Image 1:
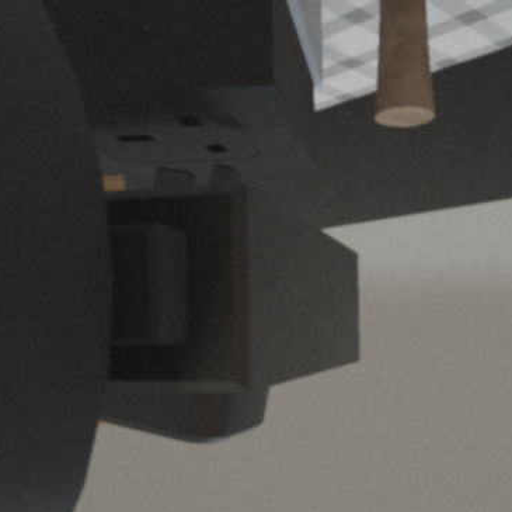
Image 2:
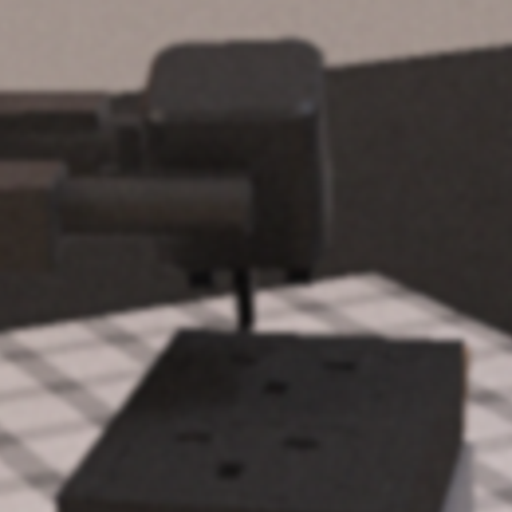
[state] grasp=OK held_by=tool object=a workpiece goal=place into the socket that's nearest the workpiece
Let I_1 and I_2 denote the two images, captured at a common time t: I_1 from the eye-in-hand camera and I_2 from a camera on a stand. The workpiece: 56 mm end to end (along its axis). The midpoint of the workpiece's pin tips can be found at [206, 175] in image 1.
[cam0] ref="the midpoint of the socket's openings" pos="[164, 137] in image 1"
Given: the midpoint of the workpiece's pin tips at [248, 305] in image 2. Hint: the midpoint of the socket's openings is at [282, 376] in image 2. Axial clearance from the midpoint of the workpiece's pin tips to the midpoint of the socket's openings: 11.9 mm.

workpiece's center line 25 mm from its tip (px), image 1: [186, 283]
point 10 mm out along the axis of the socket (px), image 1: [165, 178]
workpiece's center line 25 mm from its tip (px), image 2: [241, 204]
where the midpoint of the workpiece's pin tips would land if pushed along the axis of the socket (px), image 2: [250, 356]
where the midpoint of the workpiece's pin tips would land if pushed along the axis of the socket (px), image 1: [205, 123]
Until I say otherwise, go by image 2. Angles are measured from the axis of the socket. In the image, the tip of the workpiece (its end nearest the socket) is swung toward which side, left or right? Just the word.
right
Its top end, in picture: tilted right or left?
left
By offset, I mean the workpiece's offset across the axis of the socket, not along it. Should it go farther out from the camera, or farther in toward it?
Farther in toward the camera, 14.6 mm.
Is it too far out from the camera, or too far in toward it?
Too far out from the camera, 14.6 mm.
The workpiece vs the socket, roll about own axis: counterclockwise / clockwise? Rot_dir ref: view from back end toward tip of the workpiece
counterclockwise
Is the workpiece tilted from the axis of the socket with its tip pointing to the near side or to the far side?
far side
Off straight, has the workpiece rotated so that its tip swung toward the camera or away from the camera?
Away from the camera
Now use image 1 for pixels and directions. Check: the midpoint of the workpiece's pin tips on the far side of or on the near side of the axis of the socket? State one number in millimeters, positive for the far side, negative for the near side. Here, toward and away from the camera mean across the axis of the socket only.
-13.1
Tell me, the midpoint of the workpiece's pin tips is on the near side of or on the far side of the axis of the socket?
near side
